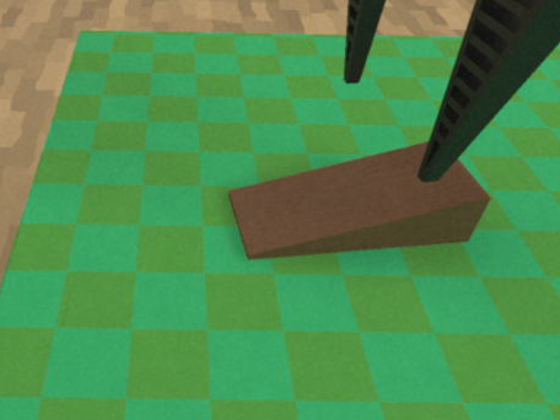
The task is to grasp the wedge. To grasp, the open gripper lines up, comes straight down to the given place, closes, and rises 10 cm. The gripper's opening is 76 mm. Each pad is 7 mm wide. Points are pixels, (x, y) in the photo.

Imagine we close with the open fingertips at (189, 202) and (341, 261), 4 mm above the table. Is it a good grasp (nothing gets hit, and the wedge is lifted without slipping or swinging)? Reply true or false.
false
